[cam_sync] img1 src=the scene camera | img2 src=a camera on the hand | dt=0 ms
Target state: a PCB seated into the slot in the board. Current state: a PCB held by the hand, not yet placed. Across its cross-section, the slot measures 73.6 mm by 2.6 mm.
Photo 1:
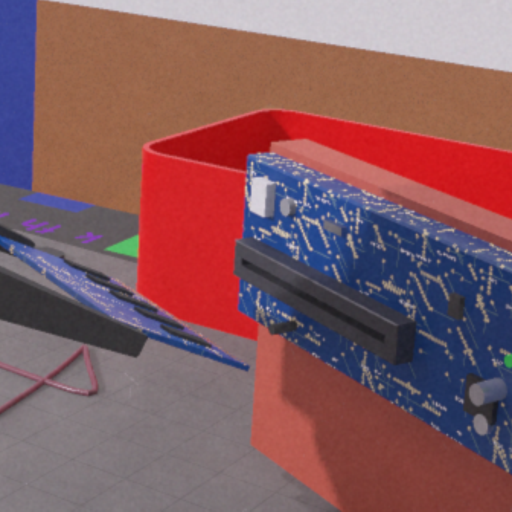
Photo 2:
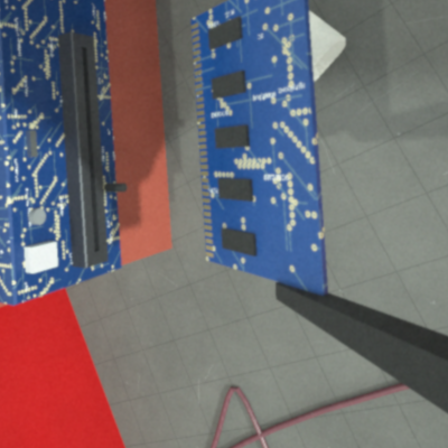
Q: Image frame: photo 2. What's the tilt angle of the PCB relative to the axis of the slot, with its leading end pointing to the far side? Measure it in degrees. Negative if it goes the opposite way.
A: 26

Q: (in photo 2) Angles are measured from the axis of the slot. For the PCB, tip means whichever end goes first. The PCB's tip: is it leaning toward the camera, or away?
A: away
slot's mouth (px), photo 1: (308, 298)
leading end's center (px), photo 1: (178, 322)
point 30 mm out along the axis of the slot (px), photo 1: (223, 313)
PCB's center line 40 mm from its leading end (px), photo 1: (62, 281)
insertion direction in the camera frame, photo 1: [0.79, -0.08, 0.61]
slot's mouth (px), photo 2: (90, 148)
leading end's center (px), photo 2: (200, 139)
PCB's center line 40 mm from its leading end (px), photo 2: (299, 129)
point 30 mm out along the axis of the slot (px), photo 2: (159, 143)
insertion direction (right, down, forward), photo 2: [-0.77, 0.06, 0.63]
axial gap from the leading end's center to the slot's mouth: 45.1 mm
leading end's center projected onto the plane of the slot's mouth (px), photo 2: (90, 148)
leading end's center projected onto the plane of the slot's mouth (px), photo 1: (308, 298)

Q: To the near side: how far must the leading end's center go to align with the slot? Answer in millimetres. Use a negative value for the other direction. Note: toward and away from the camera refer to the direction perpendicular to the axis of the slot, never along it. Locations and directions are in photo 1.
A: -0.2
